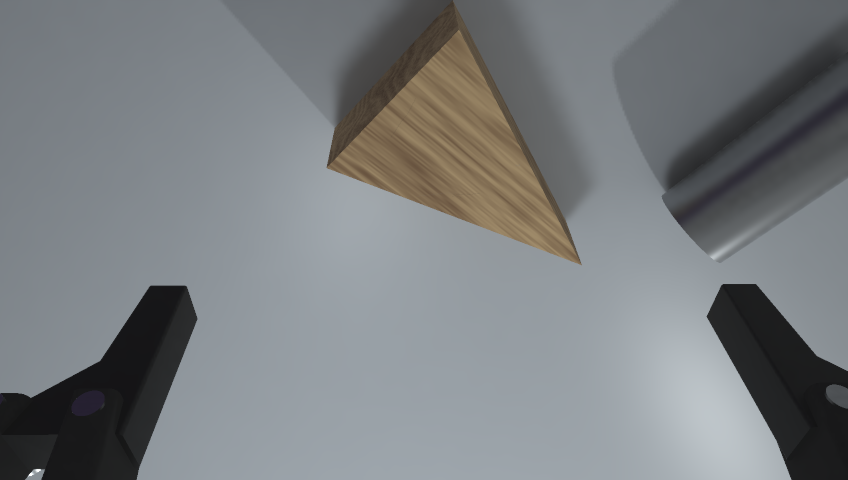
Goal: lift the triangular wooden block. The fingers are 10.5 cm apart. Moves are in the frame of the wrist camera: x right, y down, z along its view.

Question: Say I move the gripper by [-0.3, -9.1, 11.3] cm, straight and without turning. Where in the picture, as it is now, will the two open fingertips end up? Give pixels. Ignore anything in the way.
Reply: [299, 42] and [562, 44]

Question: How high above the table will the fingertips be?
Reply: 1.0 cm

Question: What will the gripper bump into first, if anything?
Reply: Nothing

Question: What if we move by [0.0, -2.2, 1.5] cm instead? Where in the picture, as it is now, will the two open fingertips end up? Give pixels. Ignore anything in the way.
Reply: [220, 196] and [679, 197]

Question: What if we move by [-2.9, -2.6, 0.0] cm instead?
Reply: [44, 170] and [570, 171]

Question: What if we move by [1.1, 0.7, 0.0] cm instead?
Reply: [249, 340] and [768, 337]

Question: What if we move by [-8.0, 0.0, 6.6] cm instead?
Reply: [23, 279] and [357, 279]

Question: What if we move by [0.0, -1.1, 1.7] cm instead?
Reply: [222, 247] and [676, 246]

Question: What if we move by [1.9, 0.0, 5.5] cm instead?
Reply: [332, 282] and [684, 281]
